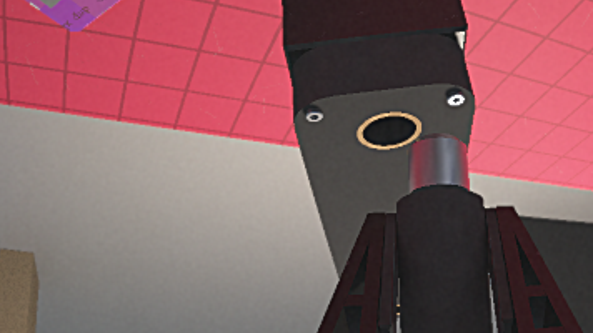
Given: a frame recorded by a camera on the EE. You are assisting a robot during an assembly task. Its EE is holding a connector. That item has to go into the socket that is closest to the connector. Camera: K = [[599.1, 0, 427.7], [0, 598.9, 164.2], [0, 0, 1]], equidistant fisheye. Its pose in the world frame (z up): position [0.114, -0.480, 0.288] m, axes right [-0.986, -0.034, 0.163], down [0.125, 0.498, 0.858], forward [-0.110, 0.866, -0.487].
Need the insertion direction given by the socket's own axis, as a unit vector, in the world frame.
[0.00, 0.00, -1.00]

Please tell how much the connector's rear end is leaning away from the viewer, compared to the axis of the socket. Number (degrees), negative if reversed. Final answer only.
7

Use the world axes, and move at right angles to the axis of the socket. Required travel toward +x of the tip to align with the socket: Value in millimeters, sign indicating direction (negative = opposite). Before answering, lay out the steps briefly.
Move to the right ≈ -10.3 mm, along [-0.99, -0.10, 0.00]
Move away from the viewer ≈ 13.2 mm, along [-0.10, 0.99, 0.00]
x: -10.3 × -0.99 + 13.2 × -0.1 = 8.9 mm
Final answer: 8.9

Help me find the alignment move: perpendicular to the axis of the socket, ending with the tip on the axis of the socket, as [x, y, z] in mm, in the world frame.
[8.9, 14.2, 0.0]

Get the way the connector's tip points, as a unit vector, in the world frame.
[-0.11, -0.14, -0.98]

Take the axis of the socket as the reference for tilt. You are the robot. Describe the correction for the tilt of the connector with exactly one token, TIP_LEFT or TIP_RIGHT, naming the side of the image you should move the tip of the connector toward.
TIP_LEFT

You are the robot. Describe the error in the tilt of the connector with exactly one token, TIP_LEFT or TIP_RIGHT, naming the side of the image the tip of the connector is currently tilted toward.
TIP_RIGHT

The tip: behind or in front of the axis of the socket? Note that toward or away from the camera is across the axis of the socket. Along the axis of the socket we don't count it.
In front

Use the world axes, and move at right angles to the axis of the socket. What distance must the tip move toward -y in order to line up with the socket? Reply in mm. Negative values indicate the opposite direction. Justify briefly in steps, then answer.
Move to the right ≈ -10.3 mm, along [-0.99, -0.10, 0.00]
Move away from the viewer ≈ 13.2 mm, along [-0.10, 0.99, 0.00]
y: -10.3 × -0.1 + 13.2 × 0.99 = 14.1 mm
Final answer: -14.1

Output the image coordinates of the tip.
(436, 141)

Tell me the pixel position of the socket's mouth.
(389, 131)

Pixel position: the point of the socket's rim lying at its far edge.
(392, 145)

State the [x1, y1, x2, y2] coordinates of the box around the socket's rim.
[362, 115, 416, 145]

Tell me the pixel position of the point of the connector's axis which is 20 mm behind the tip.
(441, 231)

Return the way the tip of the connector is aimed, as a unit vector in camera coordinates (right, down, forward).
[-0.04, -0.93, 0.37]

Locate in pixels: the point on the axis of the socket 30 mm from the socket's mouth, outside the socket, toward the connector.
(407, 243)

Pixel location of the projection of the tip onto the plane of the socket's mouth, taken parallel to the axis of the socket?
(426, 92)

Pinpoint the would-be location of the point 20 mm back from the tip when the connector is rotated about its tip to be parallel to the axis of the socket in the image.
(453, 225)

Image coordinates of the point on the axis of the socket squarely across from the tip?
(396, 178)
